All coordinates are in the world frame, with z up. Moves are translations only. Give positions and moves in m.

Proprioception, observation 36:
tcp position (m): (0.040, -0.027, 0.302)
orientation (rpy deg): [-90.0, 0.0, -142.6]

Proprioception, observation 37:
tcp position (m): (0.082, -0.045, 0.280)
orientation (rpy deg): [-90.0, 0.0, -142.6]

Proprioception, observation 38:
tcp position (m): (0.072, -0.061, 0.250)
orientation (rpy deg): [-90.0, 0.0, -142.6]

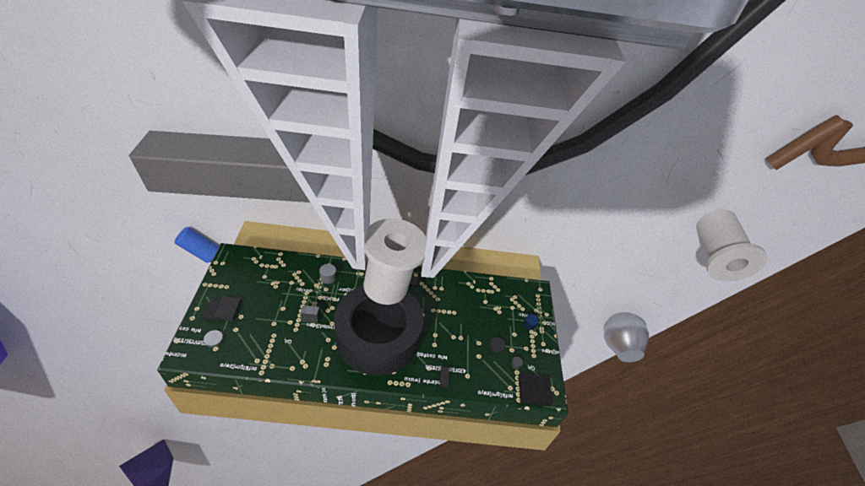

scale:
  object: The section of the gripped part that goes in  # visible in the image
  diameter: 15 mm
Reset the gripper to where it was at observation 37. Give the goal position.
(0.082, -0.045, 0.280)
